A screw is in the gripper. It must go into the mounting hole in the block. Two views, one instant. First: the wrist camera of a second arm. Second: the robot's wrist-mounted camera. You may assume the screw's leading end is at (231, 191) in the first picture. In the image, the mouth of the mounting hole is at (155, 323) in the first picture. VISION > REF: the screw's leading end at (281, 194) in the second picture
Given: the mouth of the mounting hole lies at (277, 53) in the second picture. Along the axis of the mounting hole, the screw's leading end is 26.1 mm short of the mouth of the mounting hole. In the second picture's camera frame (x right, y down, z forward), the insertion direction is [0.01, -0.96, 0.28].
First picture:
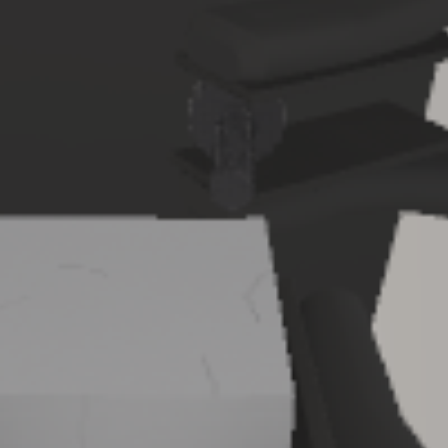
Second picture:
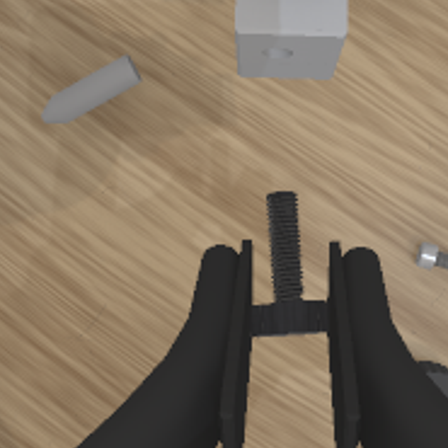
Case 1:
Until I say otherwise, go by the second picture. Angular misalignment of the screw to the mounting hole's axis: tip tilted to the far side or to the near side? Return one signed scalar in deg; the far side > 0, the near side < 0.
5
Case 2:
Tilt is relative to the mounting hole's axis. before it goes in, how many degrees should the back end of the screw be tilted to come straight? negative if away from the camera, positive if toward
-5°
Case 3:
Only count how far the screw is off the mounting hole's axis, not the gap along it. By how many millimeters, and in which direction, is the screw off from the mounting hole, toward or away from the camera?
8 mm toward the camera
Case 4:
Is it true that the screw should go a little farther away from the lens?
Yes
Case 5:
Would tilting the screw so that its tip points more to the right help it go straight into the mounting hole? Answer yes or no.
yes
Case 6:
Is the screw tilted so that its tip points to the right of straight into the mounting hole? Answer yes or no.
no
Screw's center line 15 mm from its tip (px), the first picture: (236, 128)
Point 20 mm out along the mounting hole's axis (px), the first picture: (155, 224)
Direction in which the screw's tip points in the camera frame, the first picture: [-0.08, 0.35, -0.93]
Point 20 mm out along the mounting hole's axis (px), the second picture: (274, 165)
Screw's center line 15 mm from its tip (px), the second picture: (288, 291)
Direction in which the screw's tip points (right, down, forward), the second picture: [-0.08, -0.93, 0.36]
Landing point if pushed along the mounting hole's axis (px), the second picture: (285, 36)
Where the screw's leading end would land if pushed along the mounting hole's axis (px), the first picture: (246, 314)
